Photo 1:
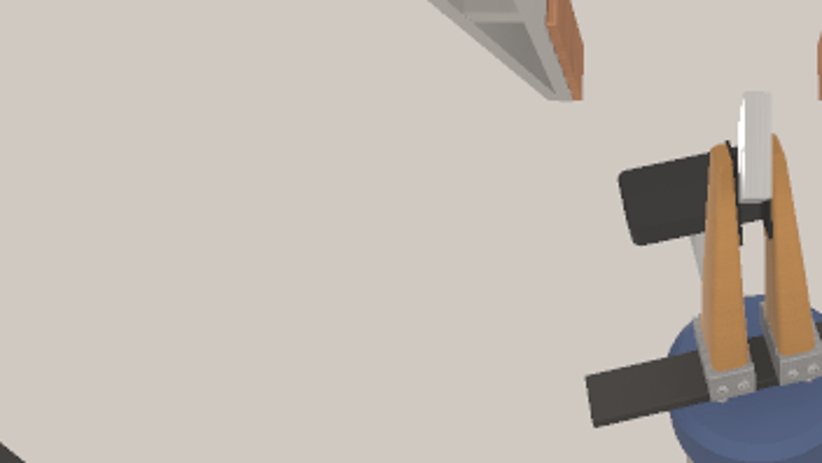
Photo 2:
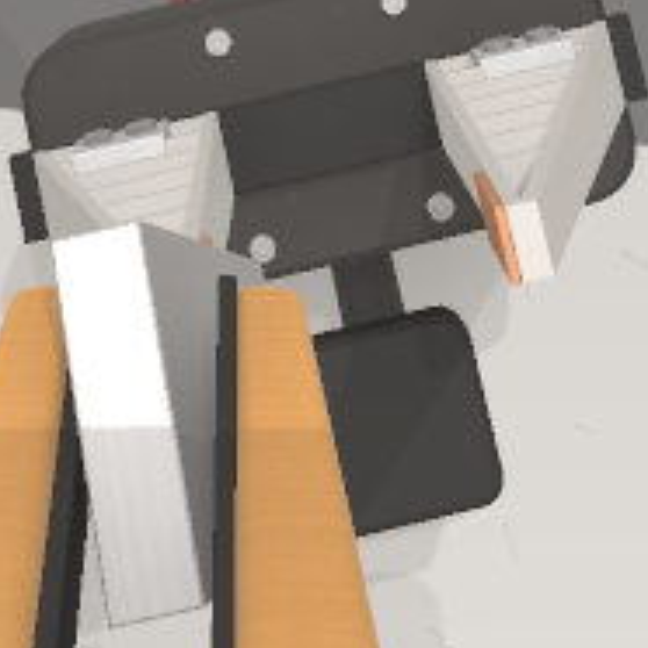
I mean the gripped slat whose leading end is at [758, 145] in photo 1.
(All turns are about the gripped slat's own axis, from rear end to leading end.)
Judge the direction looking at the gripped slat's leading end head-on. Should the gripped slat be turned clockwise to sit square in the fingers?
No
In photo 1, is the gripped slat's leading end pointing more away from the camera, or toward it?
Toward
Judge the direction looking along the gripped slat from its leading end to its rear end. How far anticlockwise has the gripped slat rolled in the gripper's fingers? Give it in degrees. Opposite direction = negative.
-12
